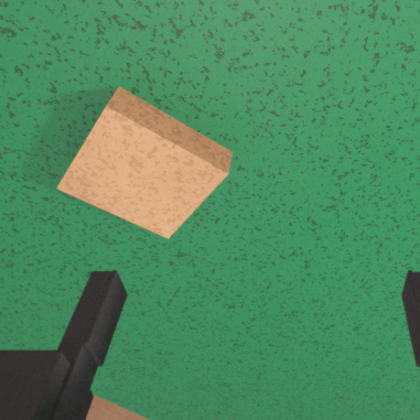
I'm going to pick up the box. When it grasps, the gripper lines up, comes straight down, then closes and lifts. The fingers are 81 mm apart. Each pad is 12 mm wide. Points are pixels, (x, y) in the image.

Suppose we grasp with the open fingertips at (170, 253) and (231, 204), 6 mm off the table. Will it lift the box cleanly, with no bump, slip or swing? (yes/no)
no
